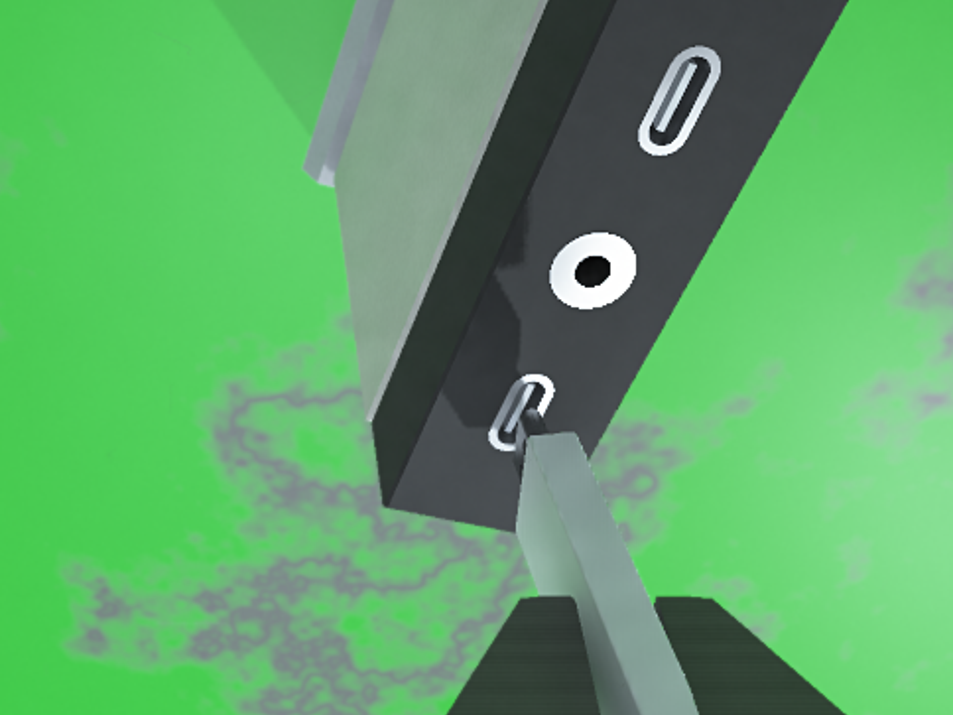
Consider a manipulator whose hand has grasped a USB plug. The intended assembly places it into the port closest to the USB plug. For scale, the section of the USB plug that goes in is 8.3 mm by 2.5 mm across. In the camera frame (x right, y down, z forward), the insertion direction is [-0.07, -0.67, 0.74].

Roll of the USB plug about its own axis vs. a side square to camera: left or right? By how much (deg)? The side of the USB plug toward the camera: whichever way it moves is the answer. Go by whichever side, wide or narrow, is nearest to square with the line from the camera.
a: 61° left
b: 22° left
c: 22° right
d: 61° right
c

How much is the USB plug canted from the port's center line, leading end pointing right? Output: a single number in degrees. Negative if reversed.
-5

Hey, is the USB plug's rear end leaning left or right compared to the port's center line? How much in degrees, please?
Right, 5°

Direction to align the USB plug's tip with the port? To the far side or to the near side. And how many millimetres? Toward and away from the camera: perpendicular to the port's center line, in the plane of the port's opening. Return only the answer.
Near side, 2 mm

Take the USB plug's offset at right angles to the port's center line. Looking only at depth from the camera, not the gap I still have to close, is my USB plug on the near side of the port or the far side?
It's on the far side.

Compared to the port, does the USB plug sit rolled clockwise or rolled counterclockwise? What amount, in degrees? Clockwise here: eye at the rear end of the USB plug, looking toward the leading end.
Counterclockwise, 18°

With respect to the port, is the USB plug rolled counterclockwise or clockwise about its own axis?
Counterclockwise

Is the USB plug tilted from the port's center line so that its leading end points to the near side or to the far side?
Near side

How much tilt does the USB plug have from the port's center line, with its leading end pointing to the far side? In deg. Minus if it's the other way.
-3
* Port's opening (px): (520, 413)
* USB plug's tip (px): (526, 437)
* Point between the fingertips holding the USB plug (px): (612, 609)
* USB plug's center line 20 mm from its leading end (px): (579, 568)
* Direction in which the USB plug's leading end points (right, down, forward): [-0.16, -0.69, 0.71]
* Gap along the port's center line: 2 mm
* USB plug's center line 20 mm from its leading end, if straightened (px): (561, 566)
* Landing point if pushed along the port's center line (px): (523, 427)
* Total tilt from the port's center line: 6°
